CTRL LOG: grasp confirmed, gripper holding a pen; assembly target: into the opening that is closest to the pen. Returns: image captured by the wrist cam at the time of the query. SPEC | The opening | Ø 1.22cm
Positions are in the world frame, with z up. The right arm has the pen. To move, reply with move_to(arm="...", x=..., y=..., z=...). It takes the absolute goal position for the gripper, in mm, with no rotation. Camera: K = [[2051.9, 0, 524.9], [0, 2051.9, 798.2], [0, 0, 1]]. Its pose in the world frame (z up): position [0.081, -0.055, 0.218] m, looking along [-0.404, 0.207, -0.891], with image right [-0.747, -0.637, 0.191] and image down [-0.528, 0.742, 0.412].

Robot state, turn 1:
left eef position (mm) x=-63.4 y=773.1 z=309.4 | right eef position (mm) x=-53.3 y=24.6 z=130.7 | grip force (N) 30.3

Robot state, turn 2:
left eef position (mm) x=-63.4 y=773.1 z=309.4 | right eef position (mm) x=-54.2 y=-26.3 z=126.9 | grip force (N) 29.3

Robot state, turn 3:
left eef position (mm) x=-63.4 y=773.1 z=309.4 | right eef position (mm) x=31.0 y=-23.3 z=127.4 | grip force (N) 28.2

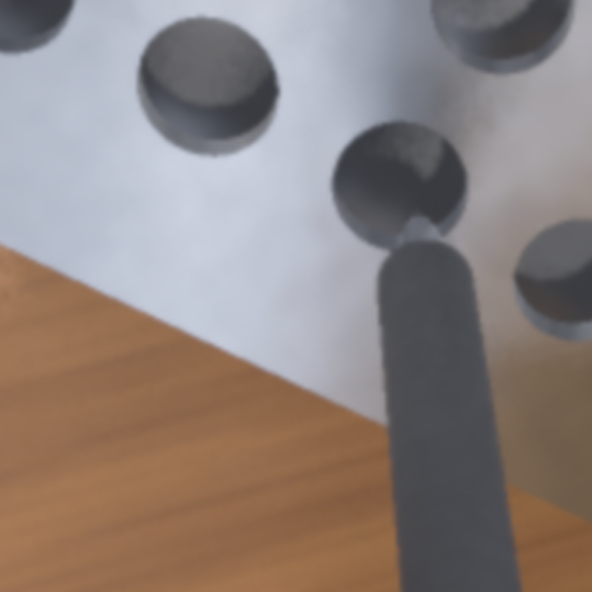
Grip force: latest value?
28.2 N
